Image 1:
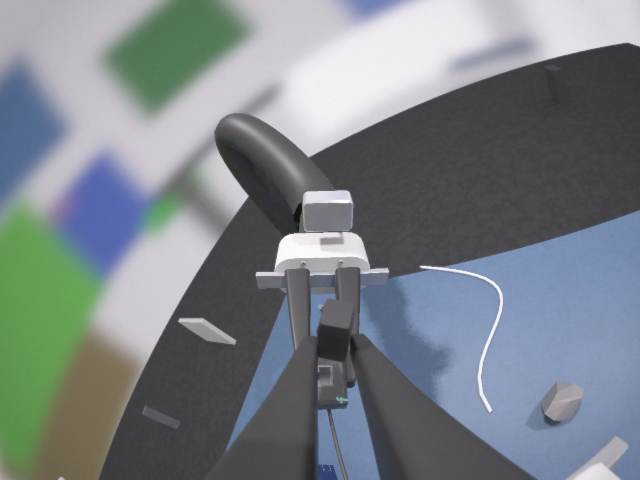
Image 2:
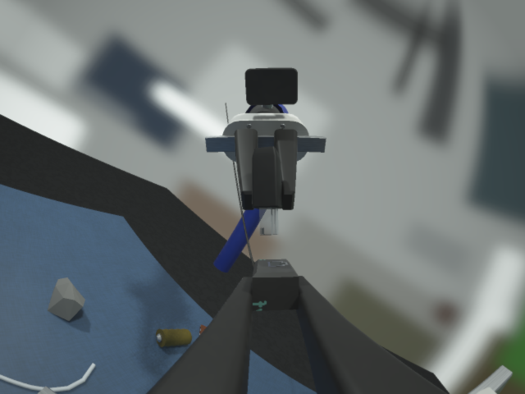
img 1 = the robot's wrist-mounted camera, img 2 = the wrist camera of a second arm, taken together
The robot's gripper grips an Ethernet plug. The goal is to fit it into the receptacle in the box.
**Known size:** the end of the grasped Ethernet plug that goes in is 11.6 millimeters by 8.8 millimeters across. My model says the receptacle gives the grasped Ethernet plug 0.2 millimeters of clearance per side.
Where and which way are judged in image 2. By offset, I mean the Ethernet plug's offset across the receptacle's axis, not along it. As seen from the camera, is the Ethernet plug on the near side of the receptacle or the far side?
near

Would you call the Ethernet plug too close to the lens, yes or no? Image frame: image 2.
Yes

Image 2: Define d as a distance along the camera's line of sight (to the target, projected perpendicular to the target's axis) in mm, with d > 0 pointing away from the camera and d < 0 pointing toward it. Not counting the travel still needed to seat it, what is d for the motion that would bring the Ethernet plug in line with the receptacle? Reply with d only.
5

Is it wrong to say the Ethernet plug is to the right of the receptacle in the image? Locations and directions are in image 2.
Yes

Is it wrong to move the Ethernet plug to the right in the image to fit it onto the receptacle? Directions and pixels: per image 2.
No

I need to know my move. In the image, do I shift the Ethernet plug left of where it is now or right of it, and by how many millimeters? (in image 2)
Right of it, 5 mm
